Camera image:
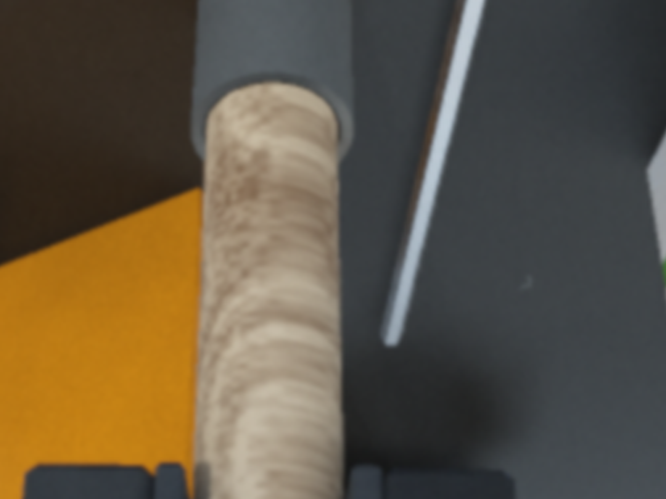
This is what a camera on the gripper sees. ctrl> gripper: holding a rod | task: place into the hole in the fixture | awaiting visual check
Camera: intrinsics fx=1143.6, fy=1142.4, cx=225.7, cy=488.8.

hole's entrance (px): [271, 133]
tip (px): [271, 129]
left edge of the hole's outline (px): [202, 132]
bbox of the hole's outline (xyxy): [202, 81, 341, 179]
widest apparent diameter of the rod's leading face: 129 px
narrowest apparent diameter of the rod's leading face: 88 px
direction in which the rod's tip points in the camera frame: [0.02, -0.92, 0.39]
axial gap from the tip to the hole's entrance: 2 mm
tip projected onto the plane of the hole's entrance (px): [271, 117]
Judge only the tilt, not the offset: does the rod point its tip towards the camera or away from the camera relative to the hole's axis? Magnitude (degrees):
2 deg towards
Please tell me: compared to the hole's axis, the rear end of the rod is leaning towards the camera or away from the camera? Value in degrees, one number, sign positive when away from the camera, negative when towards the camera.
2
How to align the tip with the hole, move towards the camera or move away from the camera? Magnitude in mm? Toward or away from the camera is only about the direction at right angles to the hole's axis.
2 mm away
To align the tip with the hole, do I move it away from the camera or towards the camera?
away
